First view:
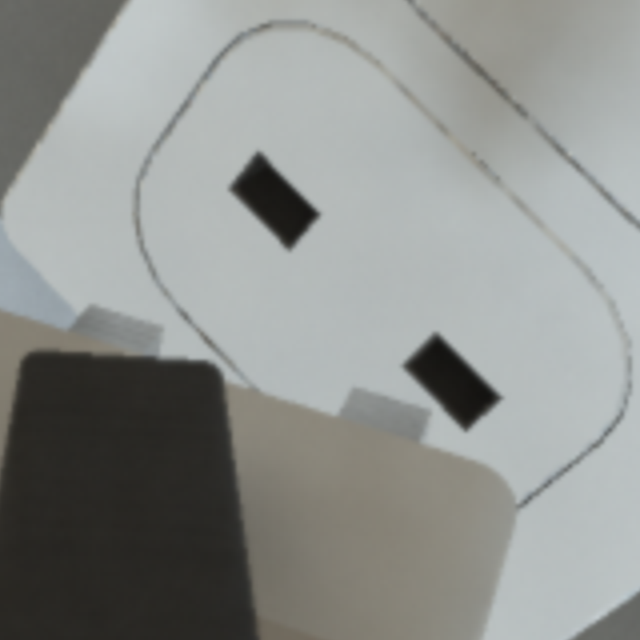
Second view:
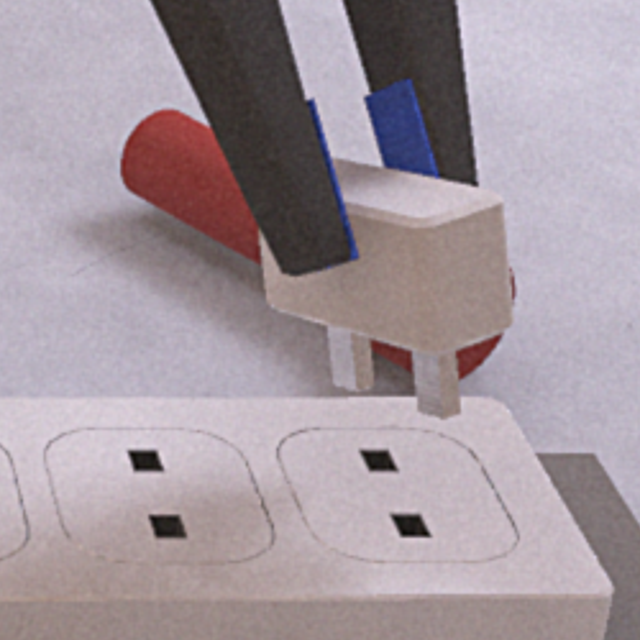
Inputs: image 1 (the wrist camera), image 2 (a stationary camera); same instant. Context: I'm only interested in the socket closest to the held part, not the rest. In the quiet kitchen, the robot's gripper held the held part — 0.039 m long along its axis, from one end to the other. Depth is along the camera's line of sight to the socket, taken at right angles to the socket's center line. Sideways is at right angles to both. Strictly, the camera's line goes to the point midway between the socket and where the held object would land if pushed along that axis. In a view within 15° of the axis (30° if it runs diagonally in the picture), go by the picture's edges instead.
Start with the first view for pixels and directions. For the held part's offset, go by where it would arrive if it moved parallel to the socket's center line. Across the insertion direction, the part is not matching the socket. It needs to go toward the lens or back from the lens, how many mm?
Back from the lens, 2.2 mm.

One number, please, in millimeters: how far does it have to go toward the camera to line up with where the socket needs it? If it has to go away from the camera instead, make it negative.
-2.2 mm

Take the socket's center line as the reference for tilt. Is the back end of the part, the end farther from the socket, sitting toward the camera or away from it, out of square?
Toward the camera

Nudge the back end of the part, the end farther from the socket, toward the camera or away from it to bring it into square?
Away from it

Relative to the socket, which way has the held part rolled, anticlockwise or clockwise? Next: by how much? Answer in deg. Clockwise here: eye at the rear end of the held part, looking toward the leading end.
Anticlockwise, 27°

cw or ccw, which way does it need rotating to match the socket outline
cw

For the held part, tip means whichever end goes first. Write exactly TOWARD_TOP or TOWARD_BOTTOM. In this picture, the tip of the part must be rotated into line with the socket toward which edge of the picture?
TOWARD_BOTTOM

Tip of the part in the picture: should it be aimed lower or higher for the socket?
lower
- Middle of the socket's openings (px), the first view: (361, 290)
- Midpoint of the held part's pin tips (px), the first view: (255, 374)
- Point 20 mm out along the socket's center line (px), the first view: (234, 397)
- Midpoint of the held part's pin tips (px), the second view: (396, 400)
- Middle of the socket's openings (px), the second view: (394, 492)
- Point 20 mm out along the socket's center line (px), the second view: (409, 393)
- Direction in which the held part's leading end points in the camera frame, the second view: [0.16, 0.95, 0.27]
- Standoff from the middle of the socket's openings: 18.8 mm
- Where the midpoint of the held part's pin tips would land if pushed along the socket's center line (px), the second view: (382, 492)
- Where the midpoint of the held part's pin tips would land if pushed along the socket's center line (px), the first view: (373, 275)
